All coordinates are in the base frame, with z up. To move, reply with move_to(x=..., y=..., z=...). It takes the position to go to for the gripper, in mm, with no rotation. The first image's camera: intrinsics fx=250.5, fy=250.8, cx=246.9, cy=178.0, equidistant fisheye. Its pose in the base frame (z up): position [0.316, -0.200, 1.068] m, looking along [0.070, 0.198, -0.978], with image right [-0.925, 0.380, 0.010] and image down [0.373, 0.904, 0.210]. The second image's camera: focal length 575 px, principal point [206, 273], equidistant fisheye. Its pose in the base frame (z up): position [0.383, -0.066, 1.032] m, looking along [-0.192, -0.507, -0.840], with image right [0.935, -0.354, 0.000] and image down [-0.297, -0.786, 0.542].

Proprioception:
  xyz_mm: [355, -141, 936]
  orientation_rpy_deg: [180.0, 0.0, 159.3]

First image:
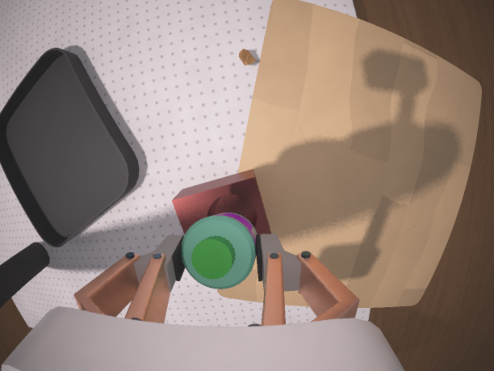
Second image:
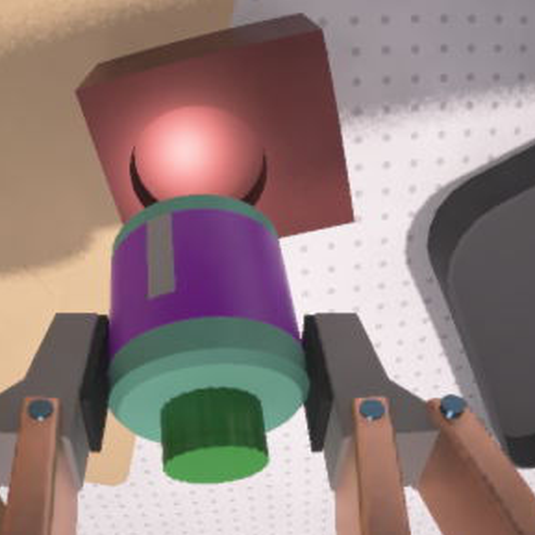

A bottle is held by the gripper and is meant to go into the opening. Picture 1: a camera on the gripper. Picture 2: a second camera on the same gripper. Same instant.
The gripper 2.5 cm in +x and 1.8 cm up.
move_to(x=380, y=-141, z=954)
